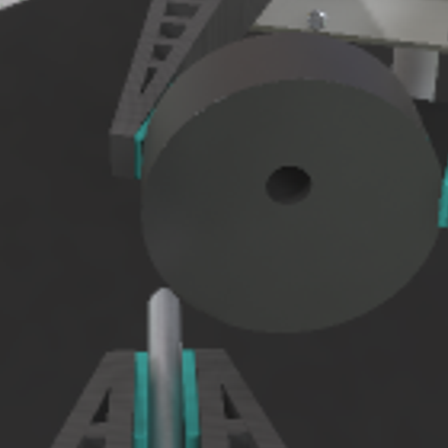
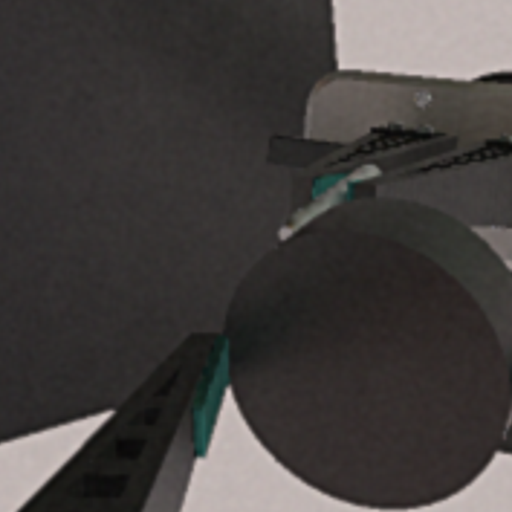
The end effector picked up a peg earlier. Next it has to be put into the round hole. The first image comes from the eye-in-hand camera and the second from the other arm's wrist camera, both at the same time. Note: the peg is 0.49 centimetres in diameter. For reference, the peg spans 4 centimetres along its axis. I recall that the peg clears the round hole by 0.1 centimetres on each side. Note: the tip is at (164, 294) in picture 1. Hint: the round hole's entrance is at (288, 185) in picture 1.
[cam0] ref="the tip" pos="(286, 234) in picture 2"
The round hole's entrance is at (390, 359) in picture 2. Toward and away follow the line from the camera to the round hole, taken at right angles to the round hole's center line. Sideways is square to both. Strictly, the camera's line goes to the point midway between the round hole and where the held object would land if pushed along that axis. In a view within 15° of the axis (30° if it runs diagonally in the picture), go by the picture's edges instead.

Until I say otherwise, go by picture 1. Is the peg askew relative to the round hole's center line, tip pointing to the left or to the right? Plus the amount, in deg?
left, 0.1°
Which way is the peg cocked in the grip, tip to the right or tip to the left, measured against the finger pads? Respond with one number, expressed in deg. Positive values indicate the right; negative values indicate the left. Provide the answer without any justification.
0.1
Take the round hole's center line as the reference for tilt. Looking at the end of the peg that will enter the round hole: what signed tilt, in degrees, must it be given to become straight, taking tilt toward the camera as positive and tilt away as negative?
2.1°
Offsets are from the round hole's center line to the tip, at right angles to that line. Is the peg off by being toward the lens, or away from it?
Away from the lens, 17.3 mm.
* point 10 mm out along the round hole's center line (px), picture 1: (296, 222)
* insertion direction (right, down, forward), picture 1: [-0.01, -0.53, 0.85]
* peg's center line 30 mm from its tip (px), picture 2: (352, 188)
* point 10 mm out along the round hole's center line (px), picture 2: (409, 334)
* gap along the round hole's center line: 1.0 mm
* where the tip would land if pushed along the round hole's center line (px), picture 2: (283, 236)
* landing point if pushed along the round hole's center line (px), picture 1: (164, 290)
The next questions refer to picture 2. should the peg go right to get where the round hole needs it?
yes
